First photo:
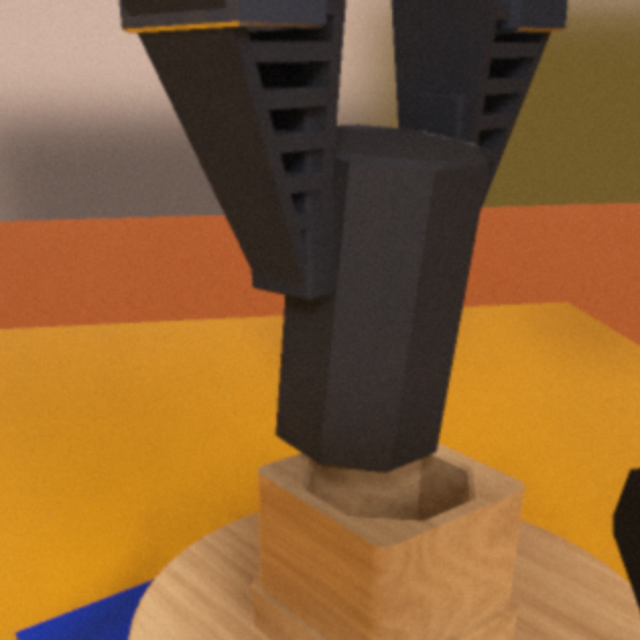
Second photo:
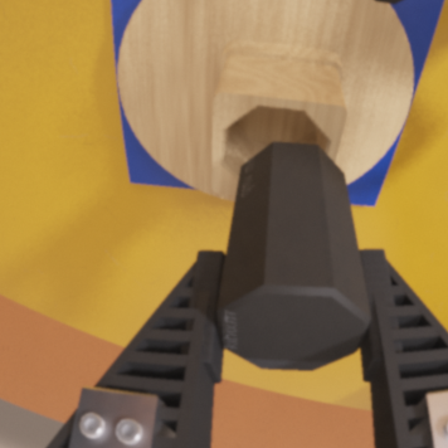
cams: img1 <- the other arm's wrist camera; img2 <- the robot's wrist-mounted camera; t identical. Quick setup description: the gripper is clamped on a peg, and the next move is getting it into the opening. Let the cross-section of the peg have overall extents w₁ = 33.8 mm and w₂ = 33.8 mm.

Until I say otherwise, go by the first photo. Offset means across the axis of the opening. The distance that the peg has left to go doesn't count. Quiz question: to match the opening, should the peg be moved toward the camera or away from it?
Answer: Away from it
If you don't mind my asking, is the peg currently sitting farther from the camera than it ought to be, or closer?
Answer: closer
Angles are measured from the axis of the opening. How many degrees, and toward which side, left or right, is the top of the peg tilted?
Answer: 5 degrees, right
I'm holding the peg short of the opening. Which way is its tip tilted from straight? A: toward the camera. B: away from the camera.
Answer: B
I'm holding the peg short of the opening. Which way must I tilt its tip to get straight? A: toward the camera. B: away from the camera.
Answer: A
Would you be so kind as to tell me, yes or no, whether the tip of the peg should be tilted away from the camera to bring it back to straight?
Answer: No
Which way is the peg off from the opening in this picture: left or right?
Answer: left
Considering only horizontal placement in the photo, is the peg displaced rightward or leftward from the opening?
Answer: It's displaced leftward.
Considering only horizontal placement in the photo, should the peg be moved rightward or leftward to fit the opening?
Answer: It should be moved rightward.
